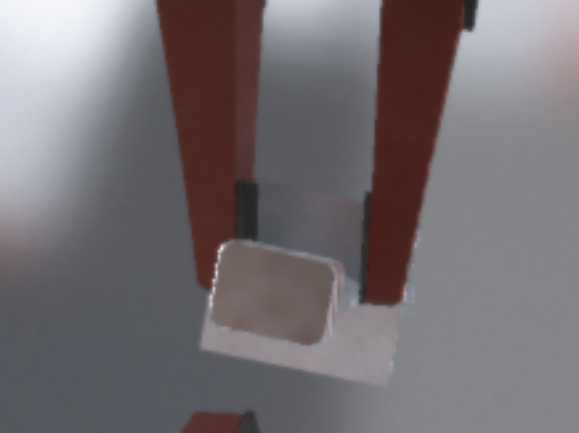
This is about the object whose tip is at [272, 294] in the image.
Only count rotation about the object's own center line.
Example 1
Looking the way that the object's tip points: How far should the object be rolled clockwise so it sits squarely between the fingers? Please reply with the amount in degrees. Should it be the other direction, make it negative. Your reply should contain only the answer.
8
